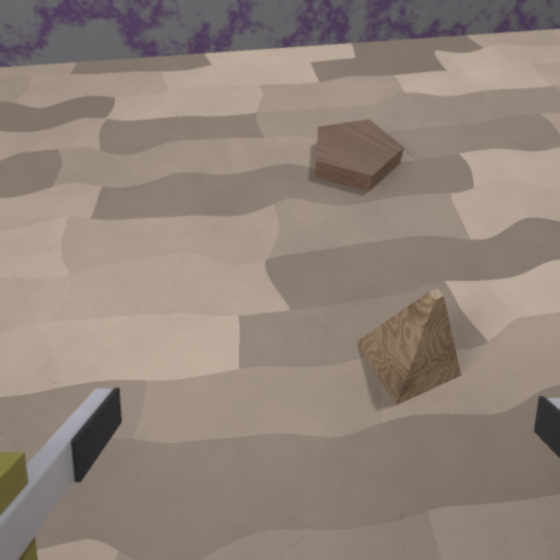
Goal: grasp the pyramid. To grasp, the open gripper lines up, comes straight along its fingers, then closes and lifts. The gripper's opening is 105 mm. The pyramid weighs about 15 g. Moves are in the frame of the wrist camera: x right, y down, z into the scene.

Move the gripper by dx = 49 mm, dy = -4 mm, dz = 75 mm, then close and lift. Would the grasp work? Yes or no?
No

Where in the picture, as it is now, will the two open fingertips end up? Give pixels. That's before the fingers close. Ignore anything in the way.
[300, 347] and [554, 351]

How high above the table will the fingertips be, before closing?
26 mm

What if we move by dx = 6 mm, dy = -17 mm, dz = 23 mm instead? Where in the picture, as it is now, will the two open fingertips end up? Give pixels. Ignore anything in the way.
[165, 329] and [512, 335]

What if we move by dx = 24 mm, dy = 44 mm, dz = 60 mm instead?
[235, 475] and [509, 482]
